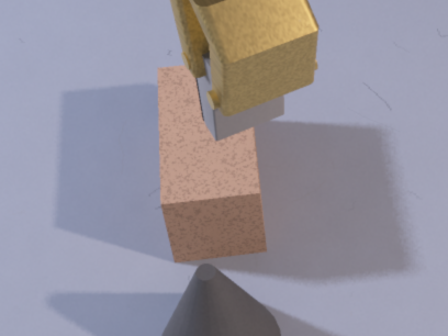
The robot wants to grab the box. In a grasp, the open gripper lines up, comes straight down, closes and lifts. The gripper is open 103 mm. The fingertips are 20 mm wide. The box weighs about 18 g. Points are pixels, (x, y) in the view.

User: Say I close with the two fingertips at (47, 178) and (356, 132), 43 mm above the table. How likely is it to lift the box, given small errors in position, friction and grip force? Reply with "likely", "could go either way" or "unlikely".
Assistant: unlikely
